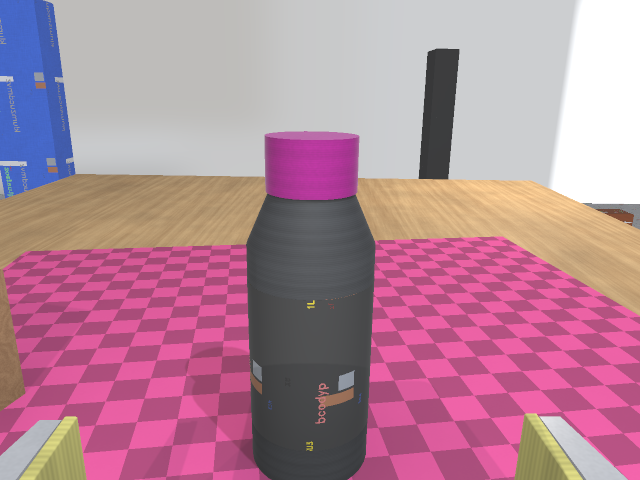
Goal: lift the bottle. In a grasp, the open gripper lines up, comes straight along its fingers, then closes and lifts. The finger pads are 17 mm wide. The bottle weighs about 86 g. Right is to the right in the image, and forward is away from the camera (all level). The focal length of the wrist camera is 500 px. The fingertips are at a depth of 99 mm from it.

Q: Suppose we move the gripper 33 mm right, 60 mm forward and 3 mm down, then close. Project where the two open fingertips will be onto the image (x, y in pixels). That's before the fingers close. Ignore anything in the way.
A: (278, 325) and (549, 325)

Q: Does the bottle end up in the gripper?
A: No
